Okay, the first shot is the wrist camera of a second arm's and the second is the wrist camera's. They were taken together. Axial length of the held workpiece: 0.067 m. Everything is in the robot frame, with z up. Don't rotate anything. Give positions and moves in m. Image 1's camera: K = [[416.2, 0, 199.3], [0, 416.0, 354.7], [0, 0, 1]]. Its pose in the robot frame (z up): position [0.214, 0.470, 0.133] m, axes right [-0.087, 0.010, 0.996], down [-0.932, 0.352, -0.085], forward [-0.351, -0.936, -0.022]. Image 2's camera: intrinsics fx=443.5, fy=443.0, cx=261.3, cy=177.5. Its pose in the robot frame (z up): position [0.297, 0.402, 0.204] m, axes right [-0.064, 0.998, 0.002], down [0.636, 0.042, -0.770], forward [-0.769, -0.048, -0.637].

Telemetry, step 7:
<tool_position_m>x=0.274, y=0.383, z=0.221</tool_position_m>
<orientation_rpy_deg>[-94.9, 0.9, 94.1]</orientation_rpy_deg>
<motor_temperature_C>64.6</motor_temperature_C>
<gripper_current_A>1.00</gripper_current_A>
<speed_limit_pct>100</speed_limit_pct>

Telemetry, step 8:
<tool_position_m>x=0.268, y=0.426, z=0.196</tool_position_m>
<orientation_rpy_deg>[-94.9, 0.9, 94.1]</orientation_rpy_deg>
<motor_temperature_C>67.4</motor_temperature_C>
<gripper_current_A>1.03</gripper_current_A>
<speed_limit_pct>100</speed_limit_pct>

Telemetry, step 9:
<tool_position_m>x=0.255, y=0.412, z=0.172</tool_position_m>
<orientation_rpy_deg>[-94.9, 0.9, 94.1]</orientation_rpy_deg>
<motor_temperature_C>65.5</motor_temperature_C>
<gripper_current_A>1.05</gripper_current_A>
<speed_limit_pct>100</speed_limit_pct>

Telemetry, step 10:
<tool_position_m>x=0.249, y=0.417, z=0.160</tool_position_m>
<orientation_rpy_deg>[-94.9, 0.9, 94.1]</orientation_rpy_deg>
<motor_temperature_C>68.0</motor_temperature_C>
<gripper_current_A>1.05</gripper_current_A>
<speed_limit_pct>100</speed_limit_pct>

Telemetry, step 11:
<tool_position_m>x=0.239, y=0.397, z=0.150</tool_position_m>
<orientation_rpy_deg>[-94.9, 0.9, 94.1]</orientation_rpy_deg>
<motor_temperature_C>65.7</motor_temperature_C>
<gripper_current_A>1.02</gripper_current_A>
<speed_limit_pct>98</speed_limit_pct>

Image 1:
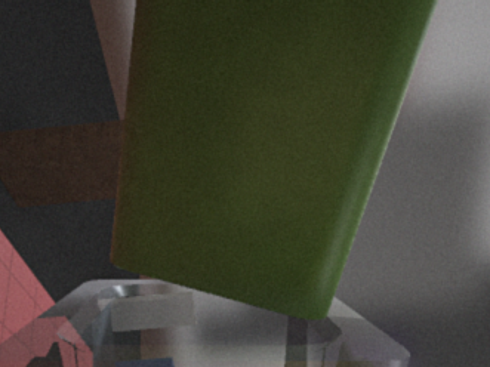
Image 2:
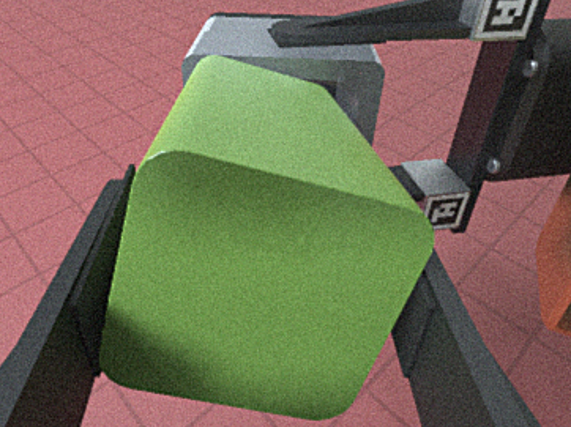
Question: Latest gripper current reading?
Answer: 1.02 A
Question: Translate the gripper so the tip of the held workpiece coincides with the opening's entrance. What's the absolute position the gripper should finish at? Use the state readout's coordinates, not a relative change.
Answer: x=0.234, y=0.405, z=0.144
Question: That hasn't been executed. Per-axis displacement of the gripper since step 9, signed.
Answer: x=-0.016, y=-0.015, z=-0.022
